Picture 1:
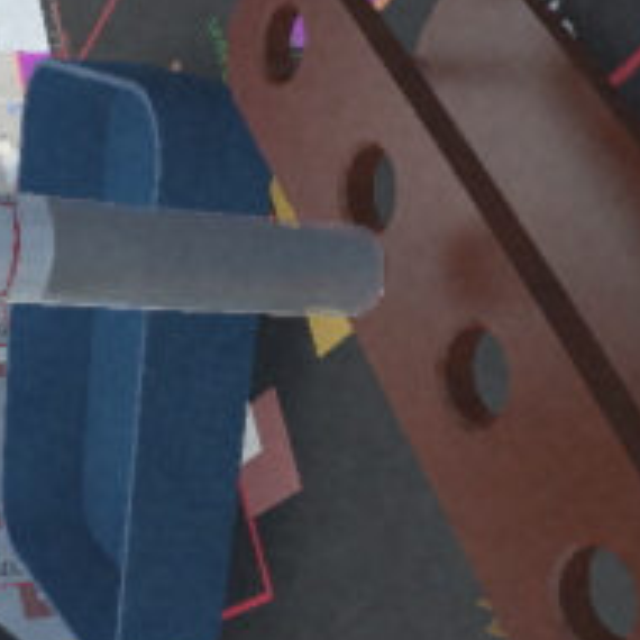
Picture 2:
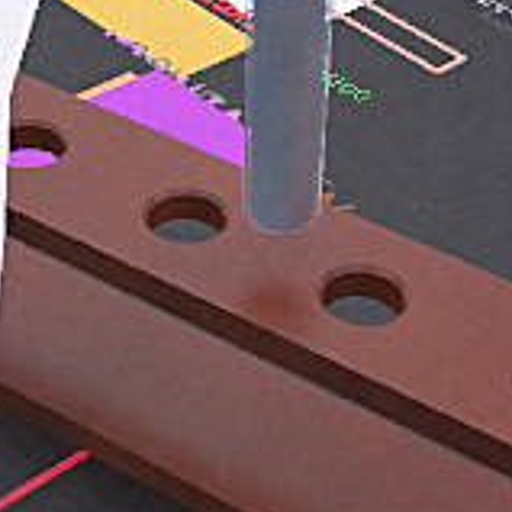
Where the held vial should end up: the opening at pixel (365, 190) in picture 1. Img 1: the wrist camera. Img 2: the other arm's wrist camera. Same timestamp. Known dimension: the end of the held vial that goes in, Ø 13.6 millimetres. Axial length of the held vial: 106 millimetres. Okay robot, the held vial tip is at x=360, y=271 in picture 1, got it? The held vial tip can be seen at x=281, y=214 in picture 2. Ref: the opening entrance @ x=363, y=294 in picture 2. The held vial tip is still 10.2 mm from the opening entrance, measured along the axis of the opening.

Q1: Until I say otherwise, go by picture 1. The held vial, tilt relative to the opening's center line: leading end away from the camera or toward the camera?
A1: Away

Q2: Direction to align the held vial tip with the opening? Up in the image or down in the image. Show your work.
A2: Leading end at x=360, y=271, opening at x=365, y=190
Gap along the axis ≈ 10.2 mm
Pushed straight in, it lands at x=413, y=268
Its miss has a component of 79.5 px down in the image
Scale that way ≈ 6.32 px/mm
Offset = 79.5 / 6.32 = 12.6 mm
Final answer: Up

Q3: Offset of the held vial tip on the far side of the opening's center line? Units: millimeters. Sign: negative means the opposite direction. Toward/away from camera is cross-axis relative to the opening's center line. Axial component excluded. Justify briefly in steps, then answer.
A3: Picture 1: leading end at x=360, y=271, opening at x=365, y=190
Picture 2: leading end at x=281, y=214, opening at x=363, y=294
Let g be the gap along the axis, d the offset away from picture 1's camera, and s the offset downward in picture 1
s ≈ 12.6 mm
In picture 1 it looks 0.8 mm out along the axis: 0.81 g + 0.59 d - 0.02 s = 0.8
In picture 2 it looks -16.2 mm across the axis (right is positive): 0.92 d - 0.4 s = -16.2
Solving: g = 10.1 mm, d = -12.1 mm
Final answer: -12.1

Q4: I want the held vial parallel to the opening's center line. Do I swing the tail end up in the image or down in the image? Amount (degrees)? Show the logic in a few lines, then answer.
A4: Leading end at x=360, y=271
50 mm back along its center line: x=51, y=250
If it were straight, that would be at x=41, y=284
The difference has a component of 34.1 px up in the image
At about 7.82 px/mm, that's 34.1 / 7.82 = 4.4 mm
Its tail end leans asin(4.4 / 50) = 5° that way, so its leading end points down in the image
Final answer: Down, 5 degrees
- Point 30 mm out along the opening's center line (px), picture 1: x=202, y=190
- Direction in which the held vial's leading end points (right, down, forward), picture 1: [0.87, 0.11, 0.49]
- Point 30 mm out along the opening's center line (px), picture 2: x=381, y=157
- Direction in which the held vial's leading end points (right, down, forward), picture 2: [-0.03, 0.75, 0.66]
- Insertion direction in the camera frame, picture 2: [-0.07, 0.81, 0.58]
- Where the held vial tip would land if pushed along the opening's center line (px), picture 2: x=277, y=258
